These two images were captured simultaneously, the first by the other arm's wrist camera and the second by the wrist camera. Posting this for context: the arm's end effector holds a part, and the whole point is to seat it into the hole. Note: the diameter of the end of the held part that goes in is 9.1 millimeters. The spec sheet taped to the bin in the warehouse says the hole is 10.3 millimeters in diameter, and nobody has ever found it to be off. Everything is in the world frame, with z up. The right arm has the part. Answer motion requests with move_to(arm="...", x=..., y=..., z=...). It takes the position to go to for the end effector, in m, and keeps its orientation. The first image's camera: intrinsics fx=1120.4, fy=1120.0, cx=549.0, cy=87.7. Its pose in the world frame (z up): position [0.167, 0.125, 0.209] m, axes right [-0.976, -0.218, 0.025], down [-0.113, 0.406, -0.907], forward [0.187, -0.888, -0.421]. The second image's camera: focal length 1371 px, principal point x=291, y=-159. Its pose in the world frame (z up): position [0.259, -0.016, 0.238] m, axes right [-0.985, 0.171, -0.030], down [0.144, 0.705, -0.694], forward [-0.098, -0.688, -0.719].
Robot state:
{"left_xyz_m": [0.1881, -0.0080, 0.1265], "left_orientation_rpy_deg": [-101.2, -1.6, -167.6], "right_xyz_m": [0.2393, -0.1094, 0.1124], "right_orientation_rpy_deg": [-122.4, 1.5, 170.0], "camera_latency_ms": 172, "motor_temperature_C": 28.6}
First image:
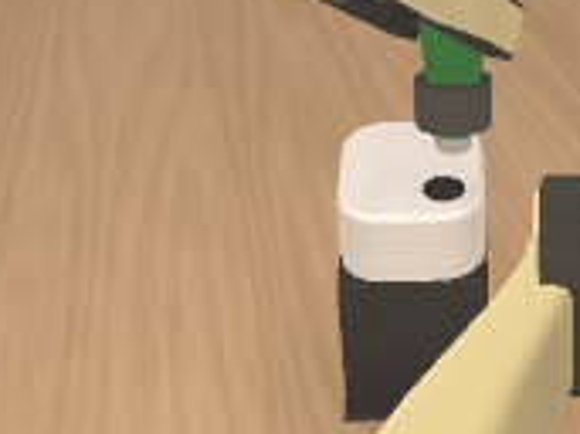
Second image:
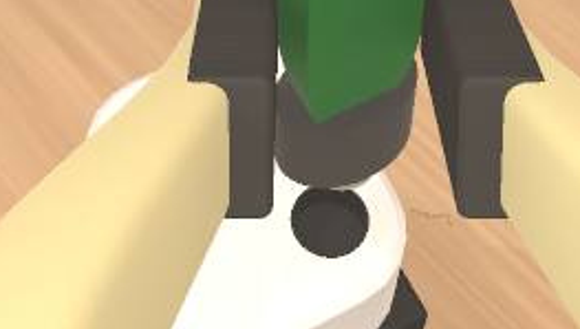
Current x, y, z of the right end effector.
[0.2393, -0.1094, 0.1124]
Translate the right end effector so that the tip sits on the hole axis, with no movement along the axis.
move_to(arm="right", x=0.2410, y=-0.1062, z=0.1121)
